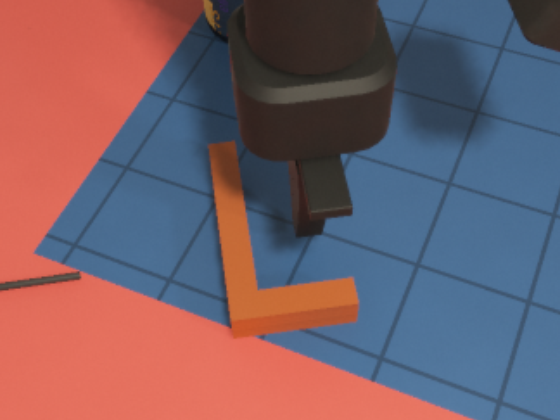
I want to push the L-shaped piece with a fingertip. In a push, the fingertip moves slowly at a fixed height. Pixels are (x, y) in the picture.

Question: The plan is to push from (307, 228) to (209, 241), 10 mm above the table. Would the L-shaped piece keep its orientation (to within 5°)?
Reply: No
